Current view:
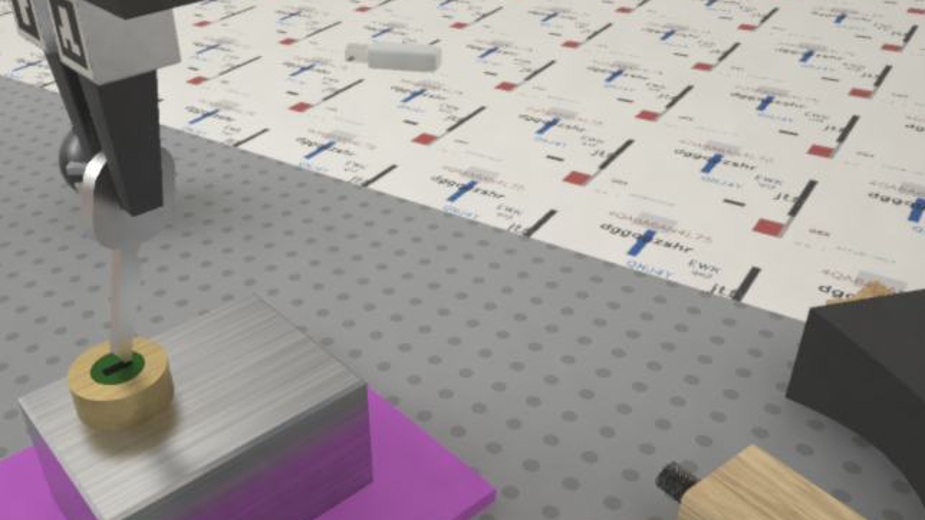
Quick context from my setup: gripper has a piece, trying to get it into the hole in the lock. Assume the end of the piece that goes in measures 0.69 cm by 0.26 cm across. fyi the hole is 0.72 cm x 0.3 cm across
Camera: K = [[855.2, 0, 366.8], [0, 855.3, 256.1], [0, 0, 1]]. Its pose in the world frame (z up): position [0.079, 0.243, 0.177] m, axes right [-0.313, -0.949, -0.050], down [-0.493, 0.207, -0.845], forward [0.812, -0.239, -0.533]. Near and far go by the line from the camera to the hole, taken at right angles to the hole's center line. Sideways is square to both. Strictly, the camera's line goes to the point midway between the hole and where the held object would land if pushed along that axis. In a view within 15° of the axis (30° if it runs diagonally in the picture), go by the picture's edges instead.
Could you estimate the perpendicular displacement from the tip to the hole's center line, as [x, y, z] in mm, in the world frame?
[-0.8, 2.0, 0.0]

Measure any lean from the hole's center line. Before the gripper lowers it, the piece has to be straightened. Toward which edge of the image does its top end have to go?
Left

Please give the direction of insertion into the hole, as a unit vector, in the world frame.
[0.00, 0.00, -1.00]

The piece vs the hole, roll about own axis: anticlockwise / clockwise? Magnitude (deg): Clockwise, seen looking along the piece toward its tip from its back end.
Anticlockwise, 16°

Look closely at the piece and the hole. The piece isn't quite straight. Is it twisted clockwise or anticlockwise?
anticlockwise

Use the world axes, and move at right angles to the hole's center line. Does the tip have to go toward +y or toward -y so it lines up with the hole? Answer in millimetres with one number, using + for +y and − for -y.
2

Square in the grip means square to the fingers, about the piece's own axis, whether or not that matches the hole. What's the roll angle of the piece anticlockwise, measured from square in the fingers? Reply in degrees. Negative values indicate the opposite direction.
16

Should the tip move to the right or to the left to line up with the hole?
Left

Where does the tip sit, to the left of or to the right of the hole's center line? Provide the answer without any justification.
Right
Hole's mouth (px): (117, 367)
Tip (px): (124, 359)
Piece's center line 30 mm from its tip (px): (128, 243)
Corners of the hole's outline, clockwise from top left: (100, 370), (129, 357), (134, 363), (106, 377)
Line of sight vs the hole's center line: 53°
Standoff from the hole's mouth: 1 mm
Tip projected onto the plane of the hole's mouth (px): (125, 363)
